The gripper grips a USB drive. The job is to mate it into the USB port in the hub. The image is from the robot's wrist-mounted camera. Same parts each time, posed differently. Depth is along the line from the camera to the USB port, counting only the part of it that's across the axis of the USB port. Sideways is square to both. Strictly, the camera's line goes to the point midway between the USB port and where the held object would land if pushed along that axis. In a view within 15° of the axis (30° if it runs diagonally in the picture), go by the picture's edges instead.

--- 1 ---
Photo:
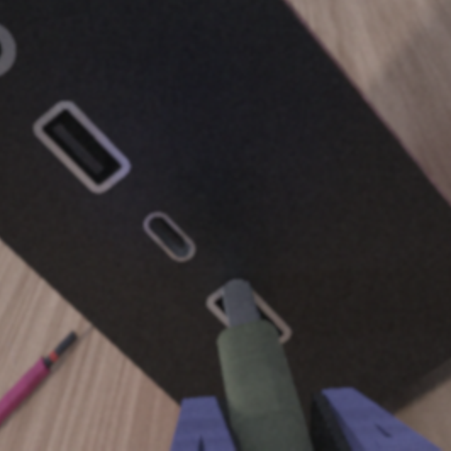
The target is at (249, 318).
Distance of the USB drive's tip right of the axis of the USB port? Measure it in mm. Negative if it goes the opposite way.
-0.6

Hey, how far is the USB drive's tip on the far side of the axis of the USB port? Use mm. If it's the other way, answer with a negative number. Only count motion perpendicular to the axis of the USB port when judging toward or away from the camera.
-1.5

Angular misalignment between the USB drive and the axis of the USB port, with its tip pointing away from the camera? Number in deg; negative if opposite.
+2
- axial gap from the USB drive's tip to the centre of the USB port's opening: 0.9 mm

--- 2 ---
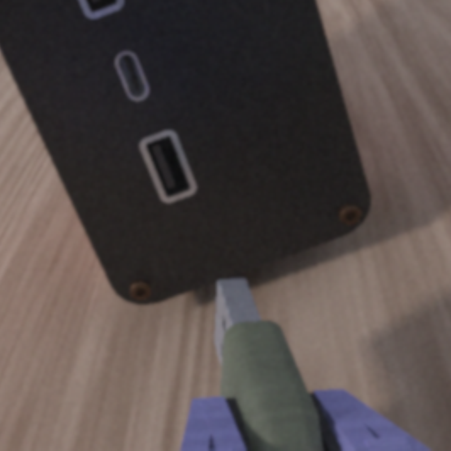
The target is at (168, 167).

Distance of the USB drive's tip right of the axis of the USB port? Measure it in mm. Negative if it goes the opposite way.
+3.5

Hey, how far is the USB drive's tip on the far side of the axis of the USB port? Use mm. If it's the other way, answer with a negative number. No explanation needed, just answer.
+12.9

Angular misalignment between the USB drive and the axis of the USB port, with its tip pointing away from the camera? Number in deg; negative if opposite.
0
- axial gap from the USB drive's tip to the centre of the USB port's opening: 25.3 mm

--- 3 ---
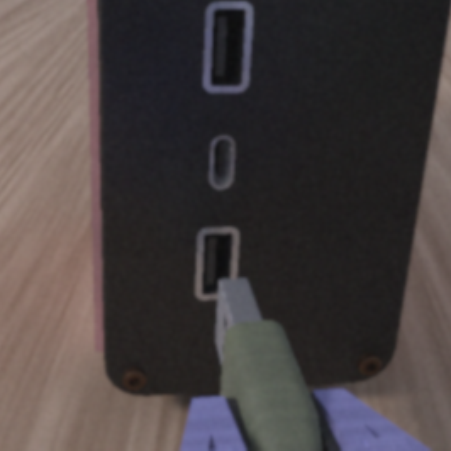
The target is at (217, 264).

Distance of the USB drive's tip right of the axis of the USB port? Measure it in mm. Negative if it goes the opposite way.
0.0

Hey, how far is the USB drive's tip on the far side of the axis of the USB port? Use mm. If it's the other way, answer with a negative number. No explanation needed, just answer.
0.0

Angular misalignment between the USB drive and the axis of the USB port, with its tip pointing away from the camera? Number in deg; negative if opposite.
0
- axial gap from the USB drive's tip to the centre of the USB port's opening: 11.1 mm

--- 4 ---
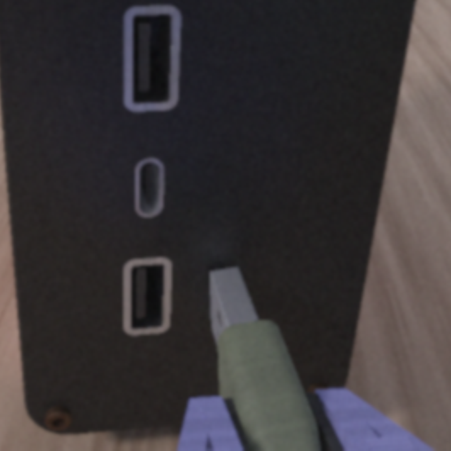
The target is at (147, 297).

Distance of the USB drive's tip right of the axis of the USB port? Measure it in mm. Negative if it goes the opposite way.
+11.6

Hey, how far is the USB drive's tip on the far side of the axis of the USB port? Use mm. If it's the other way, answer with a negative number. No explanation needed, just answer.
+3.1

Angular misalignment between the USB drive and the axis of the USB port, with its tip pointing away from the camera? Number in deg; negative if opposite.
-4
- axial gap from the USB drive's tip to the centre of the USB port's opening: 0.6 mm

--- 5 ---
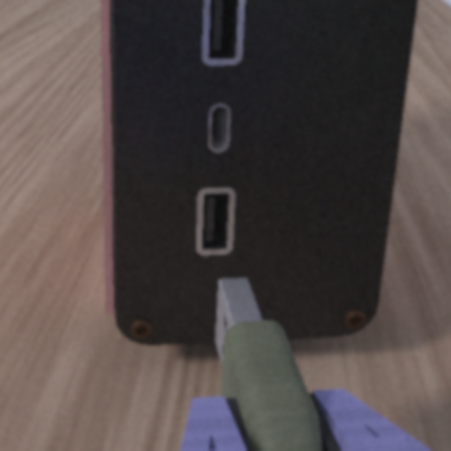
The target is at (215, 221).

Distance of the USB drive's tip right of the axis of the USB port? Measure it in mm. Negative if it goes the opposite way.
-2.0

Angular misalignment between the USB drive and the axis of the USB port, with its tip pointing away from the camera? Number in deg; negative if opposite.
-2
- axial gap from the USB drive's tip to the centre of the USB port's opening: 24.5 mm

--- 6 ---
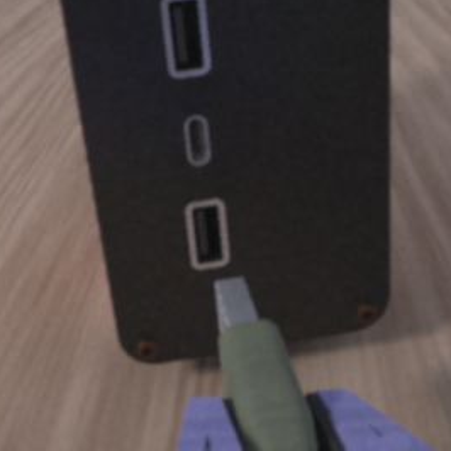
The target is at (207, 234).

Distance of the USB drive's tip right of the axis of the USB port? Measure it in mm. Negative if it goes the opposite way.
+0.2

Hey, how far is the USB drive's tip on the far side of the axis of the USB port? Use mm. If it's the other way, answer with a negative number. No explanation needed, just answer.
-0.2

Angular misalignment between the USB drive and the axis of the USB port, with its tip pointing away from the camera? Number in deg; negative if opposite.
0
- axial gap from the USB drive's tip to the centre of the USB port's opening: 19.9 mm

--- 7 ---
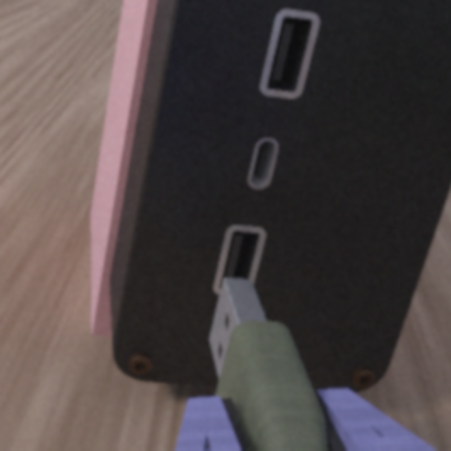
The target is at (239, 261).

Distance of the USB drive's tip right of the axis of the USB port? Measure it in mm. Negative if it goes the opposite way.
-4.1

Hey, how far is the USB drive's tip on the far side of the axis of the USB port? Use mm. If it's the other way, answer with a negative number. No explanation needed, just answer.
-3.2

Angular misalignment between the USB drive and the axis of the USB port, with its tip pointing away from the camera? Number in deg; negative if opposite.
0
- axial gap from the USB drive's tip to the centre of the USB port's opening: 13.9 mm

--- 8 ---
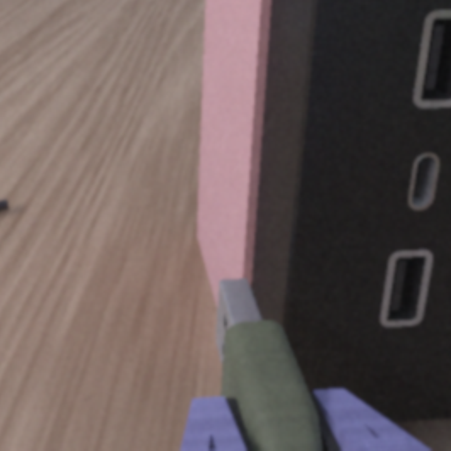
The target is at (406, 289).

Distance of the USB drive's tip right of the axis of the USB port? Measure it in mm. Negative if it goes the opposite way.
-26.4

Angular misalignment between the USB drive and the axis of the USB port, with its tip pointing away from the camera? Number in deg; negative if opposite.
0
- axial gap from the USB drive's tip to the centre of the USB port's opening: 1.8 mm
